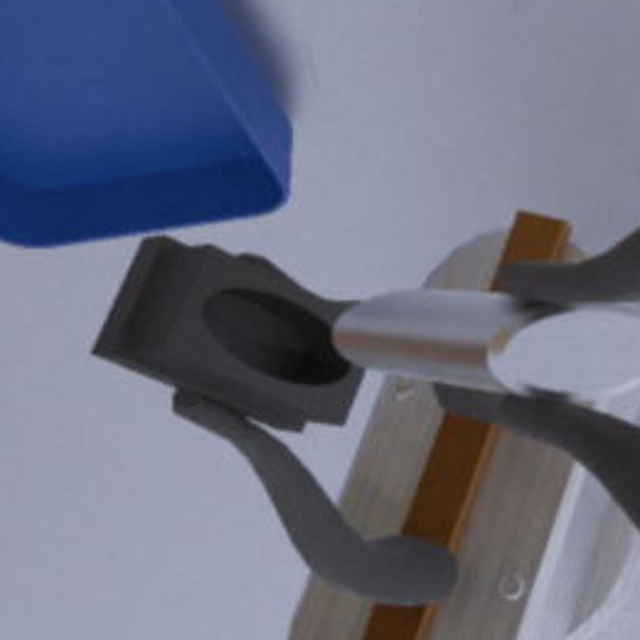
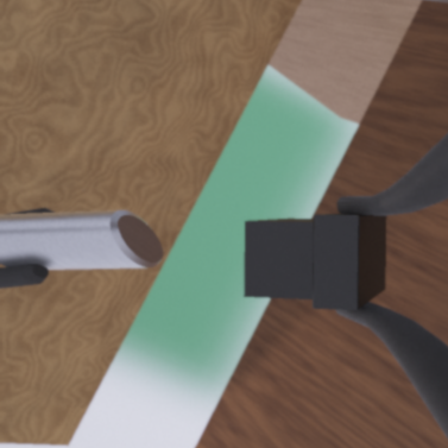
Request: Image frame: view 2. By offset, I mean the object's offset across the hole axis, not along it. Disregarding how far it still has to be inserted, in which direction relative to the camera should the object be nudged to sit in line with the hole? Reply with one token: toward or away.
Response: away
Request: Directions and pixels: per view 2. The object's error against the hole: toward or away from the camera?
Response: Toward
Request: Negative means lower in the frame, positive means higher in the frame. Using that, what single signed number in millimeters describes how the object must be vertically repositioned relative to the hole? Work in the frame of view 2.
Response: -2 mm
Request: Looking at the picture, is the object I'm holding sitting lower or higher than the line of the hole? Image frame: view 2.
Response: higher
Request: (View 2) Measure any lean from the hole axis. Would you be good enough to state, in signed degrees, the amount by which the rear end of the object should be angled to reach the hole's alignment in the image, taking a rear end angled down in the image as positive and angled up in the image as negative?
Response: -3°
